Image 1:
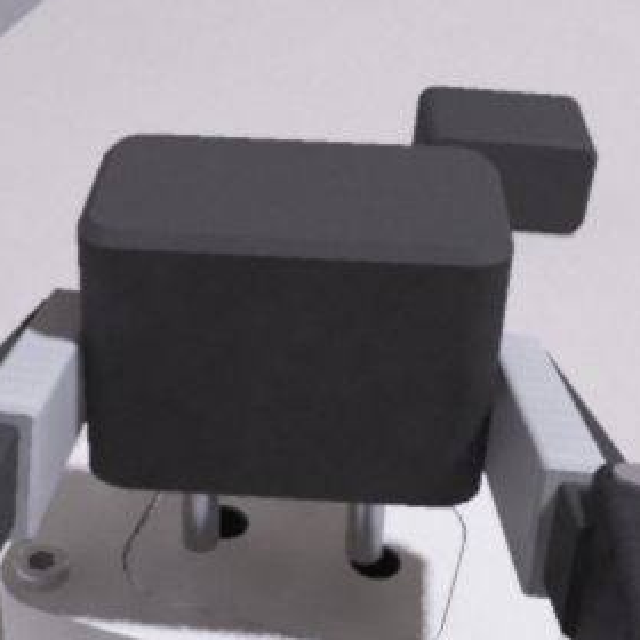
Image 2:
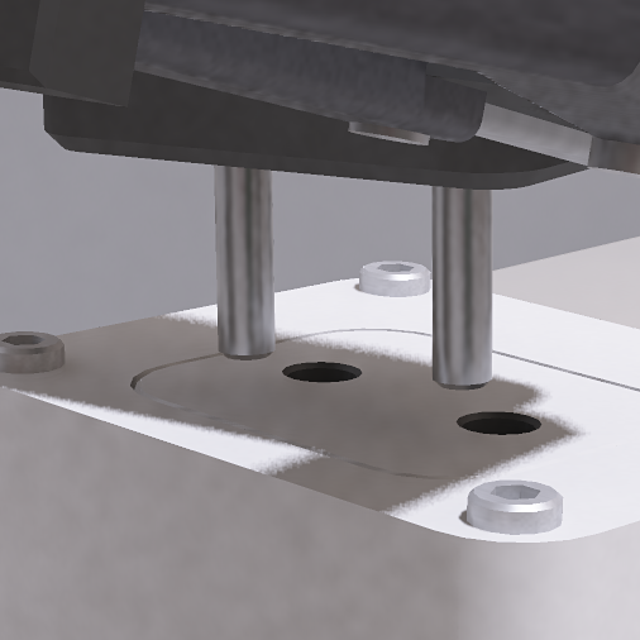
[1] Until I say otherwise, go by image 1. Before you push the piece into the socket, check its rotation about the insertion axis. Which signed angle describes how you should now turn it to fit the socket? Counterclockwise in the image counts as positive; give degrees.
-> -13.6°
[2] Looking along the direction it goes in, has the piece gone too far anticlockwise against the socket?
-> Yes
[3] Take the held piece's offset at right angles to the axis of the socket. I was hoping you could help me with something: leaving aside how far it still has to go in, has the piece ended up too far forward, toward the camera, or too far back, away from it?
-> forward
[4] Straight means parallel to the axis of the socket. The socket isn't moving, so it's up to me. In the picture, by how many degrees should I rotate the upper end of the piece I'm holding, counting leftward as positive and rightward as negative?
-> -2.2°
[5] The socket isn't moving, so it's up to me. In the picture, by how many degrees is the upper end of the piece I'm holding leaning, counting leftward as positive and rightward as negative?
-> 2.2°
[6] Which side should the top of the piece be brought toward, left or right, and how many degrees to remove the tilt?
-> Right, 2.2°
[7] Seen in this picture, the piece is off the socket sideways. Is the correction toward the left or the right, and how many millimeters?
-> Toward the right, 1.9 mm
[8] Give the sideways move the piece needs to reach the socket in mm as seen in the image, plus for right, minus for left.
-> +1.9 mm
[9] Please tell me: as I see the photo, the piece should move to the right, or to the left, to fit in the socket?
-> To the right
